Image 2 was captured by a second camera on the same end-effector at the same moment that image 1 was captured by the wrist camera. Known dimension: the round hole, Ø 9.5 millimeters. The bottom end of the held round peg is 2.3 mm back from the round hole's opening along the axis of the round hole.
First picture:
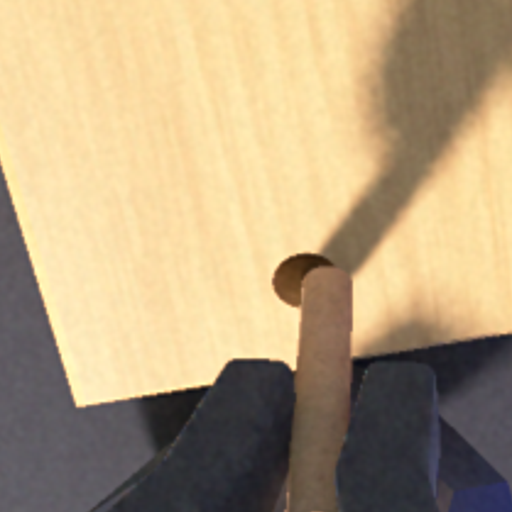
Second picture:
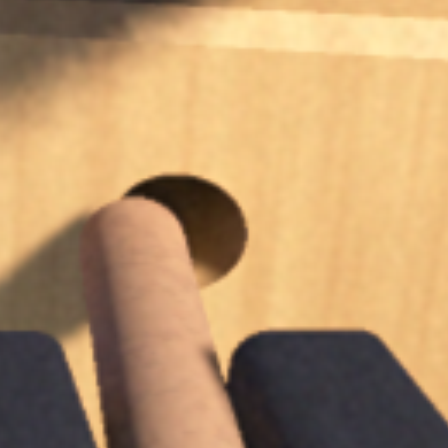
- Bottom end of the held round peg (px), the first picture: (327, 285)
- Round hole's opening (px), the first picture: (306, 281)
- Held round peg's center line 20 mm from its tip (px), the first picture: (323, 384)
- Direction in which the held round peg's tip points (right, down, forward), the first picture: [-0.11, -0.60, 0.80]
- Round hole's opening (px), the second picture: (176, 233)
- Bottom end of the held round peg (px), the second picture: (131, 246)
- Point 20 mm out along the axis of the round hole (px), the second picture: (173, 396)
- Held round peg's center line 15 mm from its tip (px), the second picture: (151, 340)
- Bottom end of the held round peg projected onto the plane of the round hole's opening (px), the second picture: (132, 230)
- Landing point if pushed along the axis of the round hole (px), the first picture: (327, 277)

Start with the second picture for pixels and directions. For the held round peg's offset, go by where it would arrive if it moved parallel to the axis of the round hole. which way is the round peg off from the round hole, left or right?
left

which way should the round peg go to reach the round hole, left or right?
right

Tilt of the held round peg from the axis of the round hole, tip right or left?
Left

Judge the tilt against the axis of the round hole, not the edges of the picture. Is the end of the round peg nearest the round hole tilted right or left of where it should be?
left

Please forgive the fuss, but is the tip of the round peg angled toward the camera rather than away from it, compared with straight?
No
